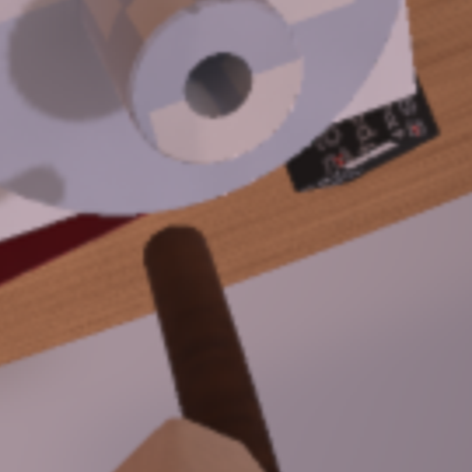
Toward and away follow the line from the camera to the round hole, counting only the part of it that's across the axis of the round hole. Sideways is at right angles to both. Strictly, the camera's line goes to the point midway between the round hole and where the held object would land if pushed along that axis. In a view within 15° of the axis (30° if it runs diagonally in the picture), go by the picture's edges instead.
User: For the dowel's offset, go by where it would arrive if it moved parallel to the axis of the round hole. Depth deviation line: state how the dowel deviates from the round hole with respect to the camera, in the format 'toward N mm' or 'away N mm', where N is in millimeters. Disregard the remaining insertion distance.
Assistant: away 11.3 mm
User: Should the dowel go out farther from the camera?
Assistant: No
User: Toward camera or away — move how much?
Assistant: 11.3 mm toward the camera.
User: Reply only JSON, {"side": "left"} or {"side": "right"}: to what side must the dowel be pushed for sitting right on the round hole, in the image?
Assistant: {"side": "right"}
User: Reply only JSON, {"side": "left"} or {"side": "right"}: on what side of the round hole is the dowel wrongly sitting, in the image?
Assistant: {"side": "left"}
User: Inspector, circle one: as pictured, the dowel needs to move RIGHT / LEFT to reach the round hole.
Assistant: Right
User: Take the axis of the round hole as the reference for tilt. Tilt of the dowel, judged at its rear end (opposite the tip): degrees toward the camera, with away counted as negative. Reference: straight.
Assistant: 3°
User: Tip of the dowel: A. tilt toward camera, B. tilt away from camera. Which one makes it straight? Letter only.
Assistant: A
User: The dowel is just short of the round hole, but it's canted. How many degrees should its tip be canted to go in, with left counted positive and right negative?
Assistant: +4°
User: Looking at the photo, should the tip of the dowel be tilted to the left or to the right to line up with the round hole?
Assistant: To the left.
